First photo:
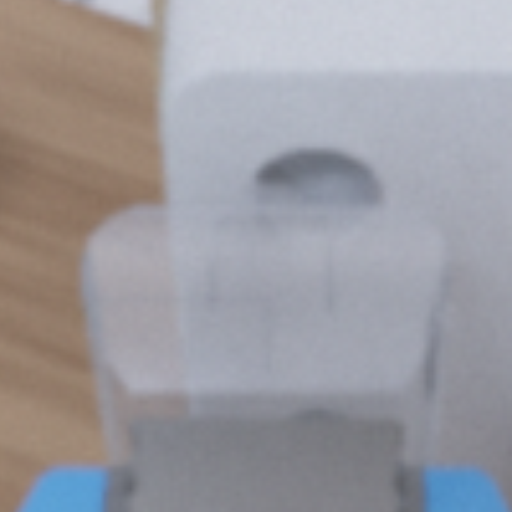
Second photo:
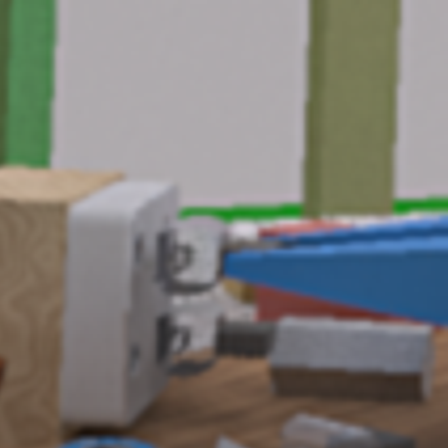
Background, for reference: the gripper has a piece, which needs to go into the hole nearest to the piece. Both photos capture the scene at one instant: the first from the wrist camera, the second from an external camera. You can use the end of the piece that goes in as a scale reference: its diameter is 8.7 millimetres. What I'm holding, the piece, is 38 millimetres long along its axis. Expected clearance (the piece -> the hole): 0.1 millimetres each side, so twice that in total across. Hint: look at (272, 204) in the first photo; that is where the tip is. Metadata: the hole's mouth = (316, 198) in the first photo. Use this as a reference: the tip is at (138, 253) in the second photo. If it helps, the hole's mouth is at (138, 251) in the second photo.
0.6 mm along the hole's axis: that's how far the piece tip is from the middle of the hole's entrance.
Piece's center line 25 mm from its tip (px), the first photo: (266, 479)
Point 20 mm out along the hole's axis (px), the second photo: (212, 254)
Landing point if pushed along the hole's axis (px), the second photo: (136, 253)

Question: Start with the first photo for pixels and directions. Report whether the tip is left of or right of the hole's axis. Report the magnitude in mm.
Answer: Left, 3 mm

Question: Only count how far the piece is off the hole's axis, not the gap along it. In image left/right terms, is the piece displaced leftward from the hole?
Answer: Yes
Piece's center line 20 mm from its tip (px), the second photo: (212, 256)

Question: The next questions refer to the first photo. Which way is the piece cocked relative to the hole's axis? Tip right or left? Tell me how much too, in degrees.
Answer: 0.0 deg
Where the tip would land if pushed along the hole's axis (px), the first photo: (272, 199)
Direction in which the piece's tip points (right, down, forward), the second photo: [-1.00, -0.03, 0.03]

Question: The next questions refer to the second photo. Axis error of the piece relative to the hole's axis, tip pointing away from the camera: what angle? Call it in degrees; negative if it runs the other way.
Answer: 0.0
